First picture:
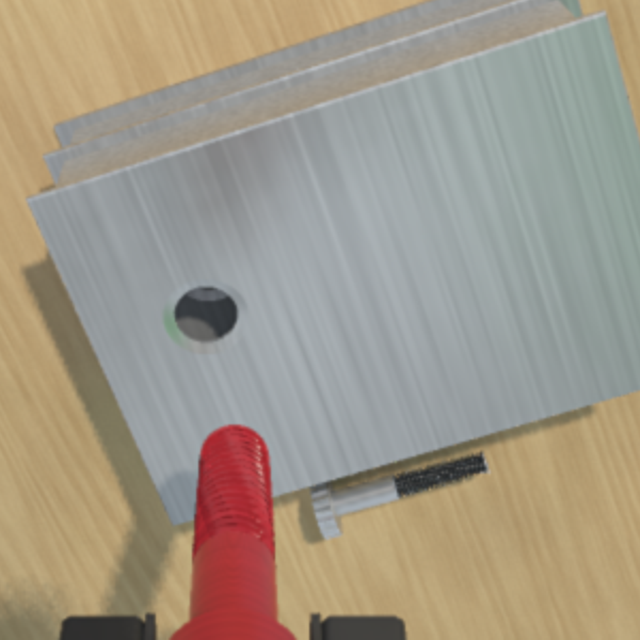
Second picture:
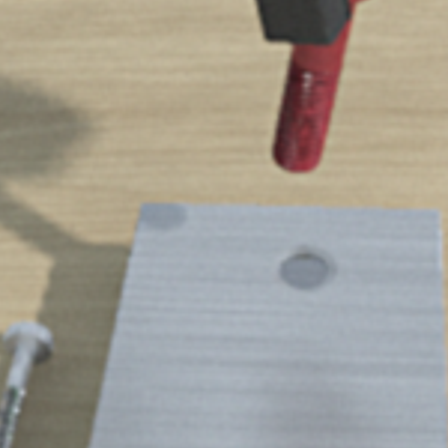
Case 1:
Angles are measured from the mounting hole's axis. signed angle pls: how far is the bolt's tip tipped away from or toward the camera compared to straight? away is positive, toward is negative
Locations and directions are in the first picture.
+10.7°

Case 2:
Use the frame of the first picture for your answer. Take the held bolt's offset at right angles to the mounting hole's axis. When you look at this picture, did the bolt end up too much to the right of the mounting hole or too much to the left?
right

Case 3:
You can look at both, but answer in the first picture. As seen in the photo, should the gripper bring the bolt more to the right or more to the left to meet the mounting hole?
It should bring it more to the left.

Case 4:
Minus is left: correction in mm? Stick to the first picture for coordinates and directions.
-5 mm

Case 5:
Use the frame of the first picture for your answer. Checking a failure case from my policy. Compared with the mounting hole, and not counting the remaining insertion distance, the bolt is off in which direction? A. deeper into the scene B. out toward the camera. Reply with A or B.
B
